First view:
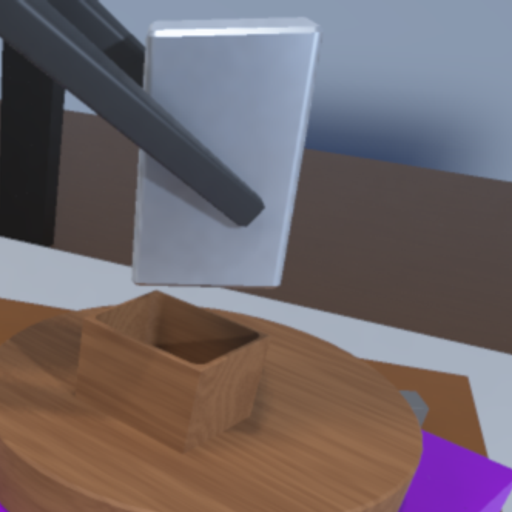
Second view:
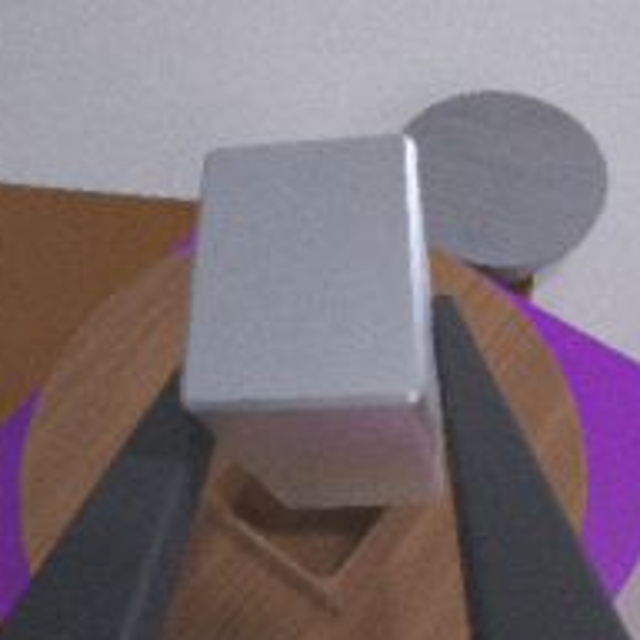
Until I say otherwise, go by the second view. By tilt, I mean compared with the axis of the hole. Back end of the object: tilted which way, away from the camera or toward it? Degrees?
Toward the camera, 4°
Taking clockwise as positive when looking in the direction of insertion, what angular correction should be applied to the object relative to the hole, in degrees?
38°
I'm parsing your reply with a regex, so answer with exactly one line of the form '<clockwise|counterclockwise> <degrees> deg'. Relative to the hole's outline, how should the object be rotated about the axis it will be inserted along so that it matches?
clockwise 38 deg
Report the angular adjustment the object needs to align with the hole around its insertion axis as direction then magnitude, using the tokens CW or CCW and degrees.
CW 38
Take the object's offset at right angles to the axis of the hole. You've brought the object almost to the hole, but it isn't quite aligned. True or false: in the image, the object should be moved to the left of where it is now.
True
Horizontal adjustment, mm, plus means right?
-8.7 mm
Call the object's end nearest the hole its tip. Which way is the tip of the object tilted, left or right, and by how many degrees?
Right, 4 degrees
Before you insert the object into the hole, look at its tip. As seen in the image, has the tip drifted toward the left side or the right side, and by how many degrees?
The right side, 4 degrees
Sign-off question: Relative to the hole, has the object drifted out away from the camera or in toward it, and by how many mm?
Out away from the camera, 1.3 mm
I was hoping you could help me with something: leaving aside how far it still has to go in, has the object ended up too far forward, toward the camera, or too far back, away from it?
back
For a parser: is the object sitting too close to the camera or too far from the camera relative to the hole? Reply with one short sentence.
It is too far from the camera.
